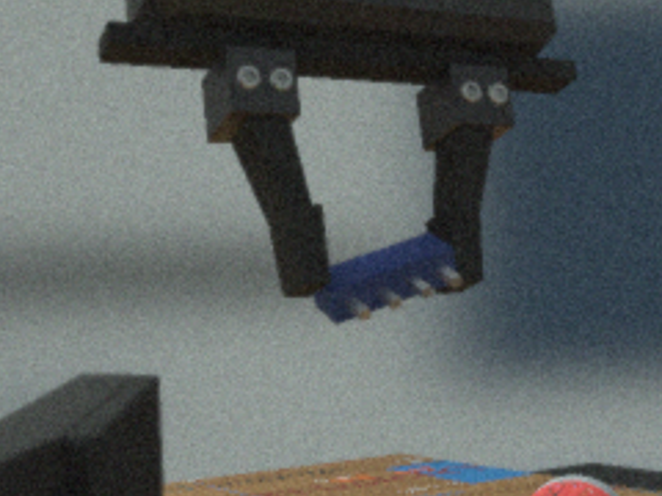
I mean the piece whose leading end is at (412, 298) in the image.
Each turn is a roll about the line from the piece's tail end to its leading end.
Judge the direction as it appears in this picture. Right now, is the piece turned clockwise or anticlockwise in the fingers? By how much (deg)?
anticlockwise, 19°
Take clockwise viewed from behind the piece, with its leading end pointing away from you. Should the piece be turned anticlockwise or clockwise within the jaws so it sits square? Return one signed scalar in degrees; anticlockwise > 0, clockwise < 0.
19
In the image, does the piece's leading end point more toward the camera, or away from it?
toward
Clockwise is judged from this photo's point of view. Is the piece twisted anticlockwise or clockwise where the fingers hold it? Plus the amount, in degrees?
anticlockwise, 19°
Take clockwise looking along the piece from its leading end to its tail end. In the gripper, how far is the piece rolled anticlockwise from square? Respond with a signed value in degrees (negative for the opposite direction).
19
